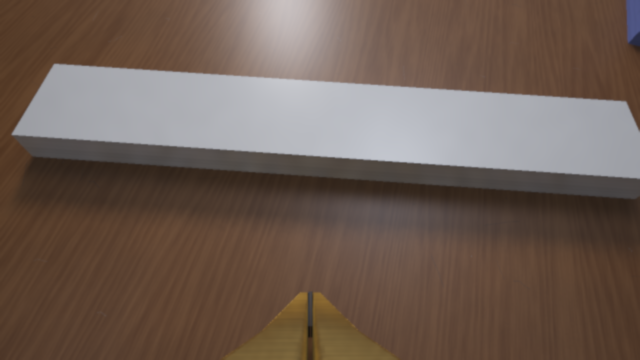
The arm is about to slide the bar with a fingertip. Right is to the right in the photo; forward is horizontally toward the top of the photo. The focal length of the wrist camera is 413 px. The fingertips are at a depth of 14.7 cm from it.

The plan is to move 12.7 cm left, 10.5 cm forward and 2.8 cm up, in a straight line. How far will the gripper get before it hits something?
All the way

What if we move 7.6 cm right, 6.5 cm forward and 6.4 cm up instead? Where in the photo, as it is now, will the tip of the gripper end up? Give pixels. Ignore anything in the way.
[556, 30]

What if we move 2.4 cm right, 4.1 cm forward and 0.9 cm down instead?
[368, 209]

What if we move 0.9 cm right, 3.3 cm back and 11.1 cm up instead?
[409, 289]
